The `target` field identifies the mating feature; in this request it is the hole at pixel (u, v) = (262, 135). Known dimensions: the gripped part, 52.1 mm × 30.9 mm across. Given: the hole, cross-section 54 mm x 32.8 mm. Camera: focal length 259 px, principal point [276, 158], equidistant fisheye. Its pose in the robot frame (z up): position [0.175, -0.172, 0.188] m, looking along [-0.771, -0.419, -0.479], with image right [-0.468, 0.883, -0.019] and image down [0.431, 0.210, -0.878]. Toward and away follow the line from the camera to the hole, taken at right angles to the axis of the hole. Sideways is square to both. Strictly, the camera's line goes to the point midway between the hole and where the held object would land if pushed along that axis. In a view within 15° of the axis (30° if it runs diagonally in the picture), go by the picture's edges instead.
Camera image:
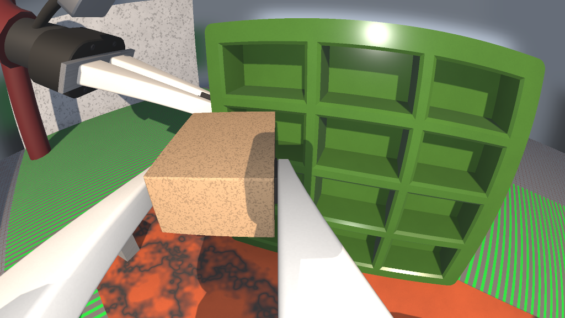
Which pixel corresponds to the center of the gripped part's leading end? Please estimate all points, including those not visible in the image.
[235, 134]
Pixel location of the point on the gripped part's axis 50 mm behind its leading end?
[220, 176]
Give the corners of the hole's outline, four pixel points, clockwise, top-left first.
[225, 108], [303, 116], [301, 163], [230, 151]
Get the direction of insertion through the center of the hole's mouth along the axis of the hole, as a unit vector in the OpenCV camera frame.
[0.36, -0.45, 0.81]
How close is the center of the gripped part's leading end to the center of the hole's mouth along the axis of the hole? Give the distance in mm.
9.4 mm
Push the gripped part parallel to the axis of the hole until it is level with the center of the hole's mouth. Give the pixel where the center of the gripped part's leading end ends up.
[241, 128]
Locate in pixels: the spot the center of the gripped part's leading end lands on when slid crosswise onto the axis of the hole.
[256, 141]
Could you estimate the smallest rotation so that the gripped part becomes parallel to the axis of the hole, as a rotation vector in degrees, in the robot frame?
[0, -1, -21]
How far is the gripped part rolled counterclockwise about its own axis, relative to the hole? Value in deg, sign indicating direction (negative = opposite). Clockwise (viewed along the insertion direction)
-1.2
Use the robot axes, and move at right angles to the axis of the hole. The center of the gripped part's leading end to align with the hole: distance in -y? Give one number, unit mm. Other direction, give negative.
-15.4
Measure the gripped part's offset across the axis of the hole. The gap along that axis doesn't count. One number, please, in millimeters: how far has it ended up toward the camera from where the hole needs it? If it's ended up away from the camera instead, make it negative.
-9.7 mm
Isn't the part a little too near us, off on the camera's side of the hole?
No
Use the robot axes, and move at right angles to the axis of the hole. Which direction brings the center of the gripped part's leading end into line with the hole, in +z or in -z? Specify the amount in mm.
-z, 2.7 mm
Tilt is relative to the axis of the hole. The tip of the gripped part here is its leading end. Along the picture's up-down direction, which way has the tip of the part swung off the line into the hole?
Upward
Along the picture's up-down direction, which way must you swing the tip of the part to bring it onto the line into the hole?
Downward
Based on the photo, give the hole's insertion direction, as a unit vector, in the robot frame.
[-0.99, -0.12, 0.00]
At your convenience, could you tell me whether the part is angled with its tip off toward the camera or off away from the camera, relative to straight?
Away
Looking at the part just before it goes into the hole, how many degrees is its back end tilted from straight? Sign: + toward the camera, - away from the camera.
+15.7°
